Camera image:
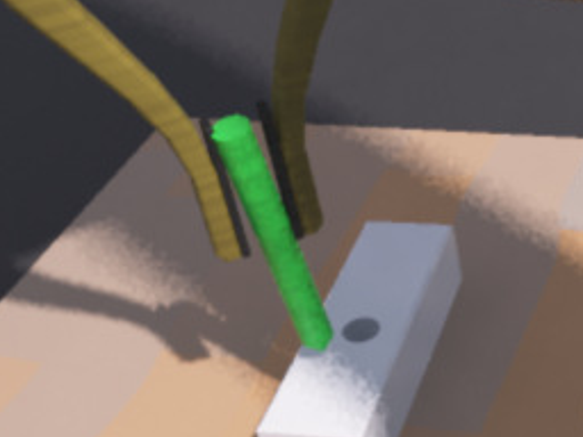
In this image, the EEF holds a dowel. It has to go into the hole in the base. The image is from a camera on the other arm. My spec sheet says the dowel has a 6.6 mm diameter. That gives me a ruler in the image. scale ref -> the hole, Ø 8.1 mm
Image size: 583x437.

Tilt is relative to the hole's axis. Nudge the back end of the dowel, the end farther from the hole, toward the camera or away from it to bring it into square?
Away from it

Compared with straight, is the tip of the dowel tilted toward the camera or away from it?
The tip is tilted 7° away from the camera.

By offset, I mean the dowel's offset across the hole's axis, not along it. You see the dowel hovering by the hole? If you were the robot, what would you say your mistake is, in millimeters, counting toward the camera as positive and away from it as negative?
+5.7 mm

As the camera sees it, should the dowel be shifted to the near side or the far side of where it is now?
the far side

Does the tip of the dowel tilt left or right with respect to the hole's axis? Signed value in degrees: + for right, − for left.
5

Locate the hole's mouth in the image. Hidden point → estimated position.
x=361, y=329

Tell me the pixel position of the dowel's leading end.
x=322, y=348

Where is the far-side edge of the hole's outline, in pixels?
x=358, y=318

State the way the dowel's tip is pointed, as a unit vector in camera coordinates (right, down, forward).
[0.14, 0.68, 0.72]

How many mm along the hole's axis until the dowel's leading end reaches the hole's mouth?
2.3 mm

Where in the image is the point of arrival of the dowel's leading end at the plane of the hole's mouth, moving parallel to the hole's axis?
x=325, y=357

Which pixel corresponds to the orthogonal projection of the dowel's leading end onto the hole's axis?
x=359, y=321
